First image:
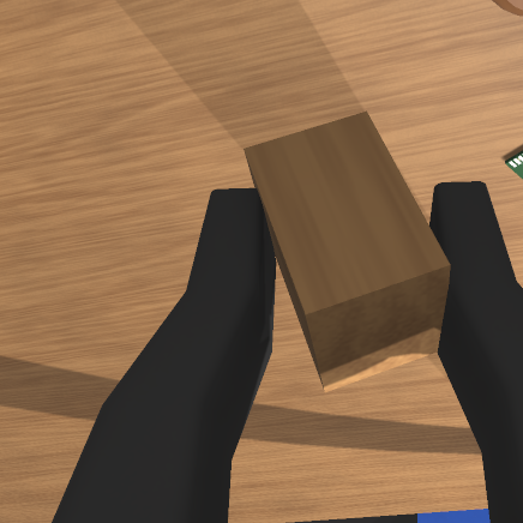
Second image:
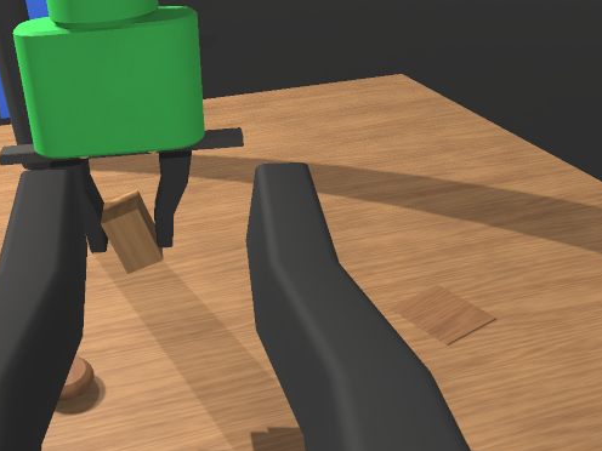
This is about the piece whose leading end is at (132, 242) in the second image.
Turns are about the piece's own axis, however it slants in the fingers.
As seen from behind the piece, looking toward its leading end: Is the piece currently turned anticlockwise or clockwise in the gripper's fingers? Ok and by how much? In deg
Clockwise, 18°
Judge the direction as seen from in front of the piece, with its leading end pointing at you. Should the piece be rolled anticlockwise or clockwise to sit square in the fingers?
Clockwise
